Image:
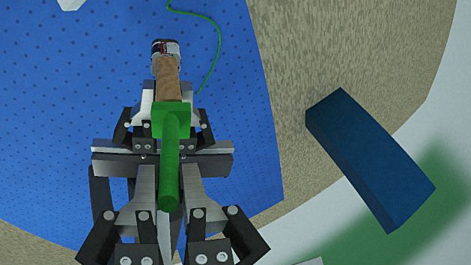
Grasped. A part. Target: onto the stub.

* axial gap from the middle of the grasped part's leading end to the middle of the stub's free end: 8.9 mm
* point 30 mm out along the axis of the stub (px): (170, 142)
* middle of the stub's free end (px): (168, 109)
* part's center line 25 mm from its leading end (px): (170, 145)
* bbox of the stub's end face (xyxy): [155, 98, 182, 118]

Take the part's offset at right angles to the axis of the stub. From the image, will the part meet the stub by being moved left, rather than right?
Yes

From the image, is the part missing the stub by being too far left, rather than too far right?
No
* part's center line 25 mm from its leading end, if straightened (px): (173, 145)

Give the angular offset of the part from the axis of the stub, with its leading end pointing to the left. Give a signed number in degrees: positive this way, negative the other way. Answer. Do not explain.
-4

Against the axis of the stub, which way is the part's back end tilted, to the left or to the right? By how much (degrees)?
4° left
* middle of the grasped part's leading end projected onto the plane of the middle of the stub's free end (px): (170, 107)
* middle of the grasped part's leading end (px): (171, 116)

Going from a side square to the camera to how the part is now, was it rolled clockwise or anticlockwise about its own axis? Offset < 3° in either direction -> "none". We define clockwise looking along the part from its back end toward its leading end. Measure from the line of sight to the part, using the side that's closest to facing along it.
none
